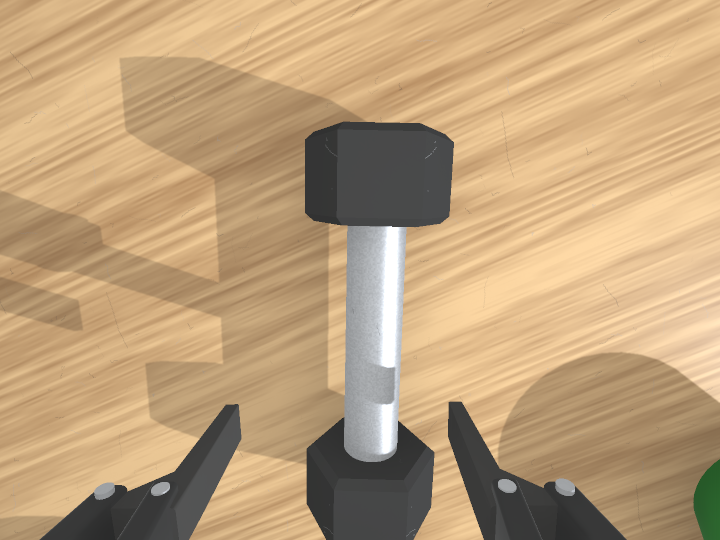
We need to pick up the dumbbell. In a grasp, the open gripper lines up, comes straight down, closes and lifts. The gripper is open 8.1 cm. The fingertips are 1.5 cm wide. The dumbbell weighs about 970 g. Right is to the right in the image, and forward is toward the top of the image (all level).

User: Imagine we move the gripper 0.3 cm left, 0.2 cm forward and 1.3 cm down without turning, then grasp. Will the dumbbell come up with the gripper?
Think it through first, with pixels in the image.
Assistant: Open fingertips: (243, 400) and (435, 398)
Their height above the table: 3.3 cm
Way in: clear.
The fingers overlap it by 0.4 cm from their tips.
They meet a corner or a slope.
That's too steep for friction to hold.
Answer: No

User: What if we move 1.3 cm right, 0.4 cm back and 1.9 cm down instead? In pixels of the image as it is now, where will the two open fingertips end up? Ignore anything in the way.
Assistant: (283, 407) and (468, 404)

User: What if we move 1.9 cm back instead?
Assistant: (242, 465) and (446, 463)
